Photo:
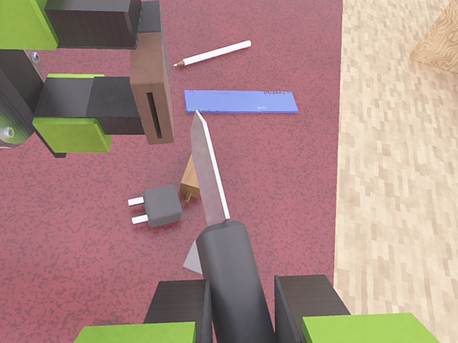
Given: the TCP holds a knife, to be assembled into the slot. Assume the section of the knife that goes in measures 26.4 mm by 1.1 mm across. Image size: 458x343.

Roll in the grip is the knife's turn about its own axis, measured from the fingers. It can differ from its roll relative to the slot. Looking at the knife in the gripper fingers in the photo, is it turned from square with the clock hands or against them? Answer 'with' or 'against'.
with
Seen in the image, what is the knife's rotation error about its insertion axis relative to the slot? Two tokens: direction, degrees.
clockwise 9
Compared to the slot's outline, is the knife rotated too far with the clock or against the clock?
with
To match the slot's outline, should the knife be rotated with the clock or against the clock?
against
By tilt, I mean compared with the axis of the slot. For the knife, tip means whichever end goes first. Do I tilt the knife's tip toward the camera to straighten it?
No.
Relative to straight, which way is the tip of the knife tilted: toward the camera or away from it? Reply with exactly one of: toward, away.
toward
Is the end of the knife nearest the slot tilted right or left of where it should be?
left
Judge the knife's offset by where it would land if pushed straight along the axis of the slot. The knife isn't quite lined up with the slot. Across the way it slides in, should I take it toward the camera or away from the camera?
away
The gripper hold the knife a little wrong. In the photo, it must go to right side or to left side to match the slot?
Left side
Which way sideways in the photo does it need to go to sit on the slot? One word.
left
